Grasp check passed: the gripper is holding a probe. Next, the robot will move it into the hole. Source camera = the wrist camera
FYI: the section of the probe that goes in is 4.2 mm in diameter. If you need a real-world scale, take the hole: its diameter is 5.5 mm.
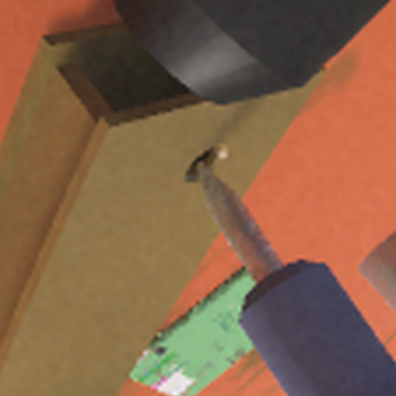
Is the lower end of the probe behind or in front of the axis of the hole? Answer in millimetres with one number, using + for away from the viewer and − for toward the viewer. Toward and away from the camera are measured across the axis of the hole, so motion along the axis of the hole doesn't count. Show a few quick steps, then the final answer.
Leading end at (197, 162), hole at (206, 164)
Gap along the axis ≈ 0.2 mm
Pushed straight in, it lands at (196, 161)
Its miss has a component of 7.6 px toward the viewer
Scale that way ≈ 3.02 px/mm
Offset = 7.6 / 3.02 = 2.5 mm
=> -2.5

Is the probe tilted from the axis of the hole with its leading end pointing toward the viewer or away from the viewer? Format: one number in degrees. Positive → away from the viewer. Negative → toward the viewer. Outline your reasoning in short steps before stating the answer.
If it were straight, the probe would be seen about 68° from end-on
It's seen about 70° from end-on
Its tail end leans 70 - 68 = 2° away from the viewer, so its leading end points toward the viewer
=> -2

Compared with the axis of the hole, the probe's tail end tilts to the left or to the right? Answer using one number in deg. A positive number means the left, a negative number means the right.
+6

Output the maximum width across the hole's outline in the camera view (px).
43 px

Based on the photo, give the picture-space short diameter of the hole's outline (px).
16 px

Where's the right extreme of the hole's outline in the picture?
(223, 150)

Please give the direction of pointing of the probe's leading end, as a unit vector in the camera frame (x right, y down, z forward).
[-0.58, -0.77, 0.26]
